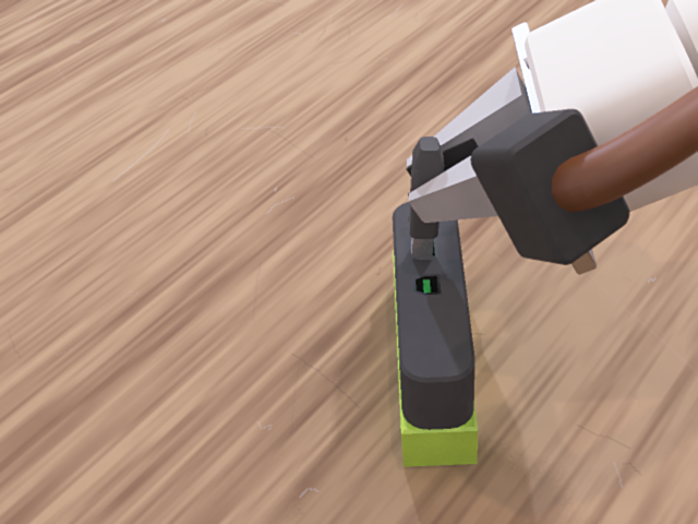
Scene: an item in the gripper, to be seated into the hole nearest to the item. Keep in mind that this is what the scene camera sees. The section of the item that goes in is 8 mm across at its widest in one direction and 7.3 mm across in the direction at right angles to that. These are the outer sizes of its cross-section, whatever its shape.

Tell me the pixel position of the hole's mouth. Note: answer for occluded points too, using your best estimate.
(423, 248)
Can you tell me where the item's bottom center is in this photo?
(421, 252)
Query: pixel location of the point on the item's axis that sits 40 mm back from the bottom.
(427, 165)
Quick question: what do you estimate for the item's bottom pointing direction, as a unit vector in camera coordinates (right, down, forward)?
[0.00, 0.73, 0.68]
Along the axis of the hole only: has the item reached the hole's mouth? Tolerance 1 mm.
Yes
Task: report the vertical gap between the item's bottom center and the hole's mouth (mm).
0.4 mm
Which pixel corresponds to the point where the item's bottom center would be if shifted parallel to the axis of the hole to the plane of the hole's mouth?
(421, 253)
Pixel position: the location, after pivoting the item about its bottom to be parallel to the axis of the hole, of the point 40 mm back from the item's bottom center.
(418, 164)
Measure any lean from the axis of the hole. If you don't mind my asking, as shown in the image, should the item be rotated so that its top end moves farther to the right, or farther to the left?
Its top end should move 4° farther to the left.
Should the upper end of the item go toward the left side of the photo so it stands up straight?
Yes
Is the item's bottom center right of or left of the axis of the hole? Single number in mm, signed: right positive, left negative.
-1.0
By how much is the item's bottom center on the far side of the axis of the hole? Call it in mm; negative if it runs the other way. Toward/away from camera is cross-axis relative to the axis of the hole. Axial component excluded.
-2.6
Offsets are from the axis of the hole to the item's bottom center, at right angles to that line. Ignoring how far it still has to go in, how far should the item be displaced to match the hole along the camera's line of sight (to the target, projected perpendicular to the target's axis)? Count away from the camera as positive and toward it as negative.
+2.6 mm
